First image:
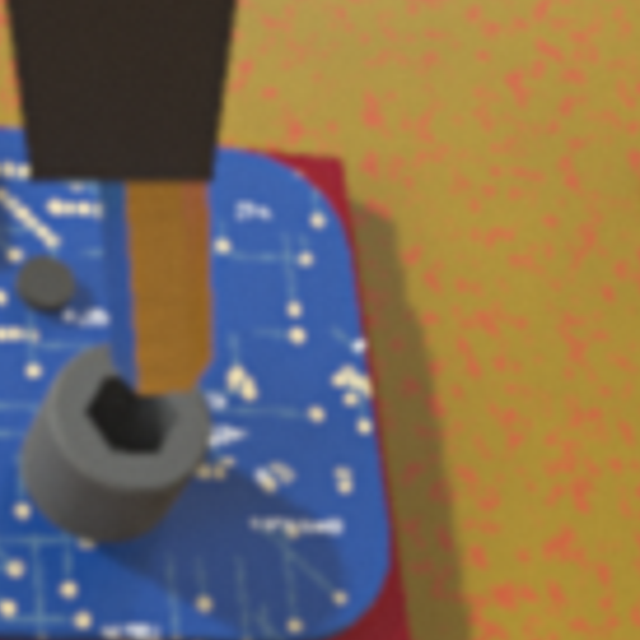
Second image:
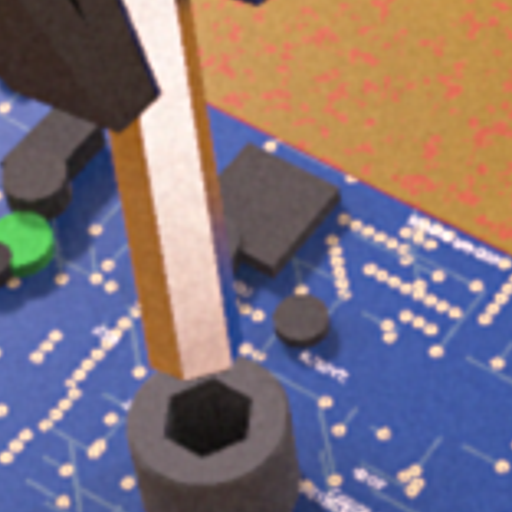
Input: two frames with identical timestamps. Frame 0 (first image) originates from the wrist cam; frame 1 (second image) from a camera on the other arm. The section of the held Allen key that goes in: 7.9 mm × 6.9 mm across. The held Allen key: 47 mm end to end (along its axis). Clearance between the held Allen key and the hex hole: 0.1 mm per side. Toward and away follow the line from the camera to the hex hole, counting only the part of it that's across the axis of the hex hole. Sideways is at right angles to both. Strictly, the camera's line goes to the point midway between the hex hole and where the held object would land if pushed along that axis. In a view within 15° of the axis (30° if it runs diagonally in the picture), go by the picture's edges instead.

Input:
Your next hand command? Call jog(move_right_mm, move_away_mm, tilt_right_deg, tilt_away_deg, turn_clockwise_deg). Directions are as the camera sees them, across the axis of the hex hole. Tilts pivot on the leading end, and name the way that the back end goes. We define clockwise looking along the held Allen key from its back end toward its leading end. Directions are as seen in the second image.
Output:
jog(0.0, 0.0, -1, -25, -5)
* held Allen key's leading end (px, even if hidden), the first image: (162, 366)
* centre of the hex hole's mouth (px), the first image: (132, 414)
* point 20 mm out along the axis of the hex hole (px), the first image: (206, 292)
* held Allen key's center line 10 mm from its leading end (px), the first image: (157, 271)
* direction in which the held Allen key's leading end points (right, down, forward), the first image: [0.05, 0.65, 0.76]
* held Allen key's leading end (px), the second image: (197, 360)
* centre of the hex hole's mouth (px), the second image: (208, 417)
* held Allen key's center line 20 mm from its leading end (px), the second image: (161, 137)
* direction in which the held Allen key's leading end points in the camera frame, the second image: [0.09, 0.88, 0.47]
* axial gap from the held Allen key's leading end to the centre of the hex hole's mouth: 8.4 mm
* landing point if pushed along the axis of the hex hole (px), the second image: (208, 417)
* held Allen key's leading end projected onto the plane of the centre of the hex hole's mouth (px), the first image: (133, 414)
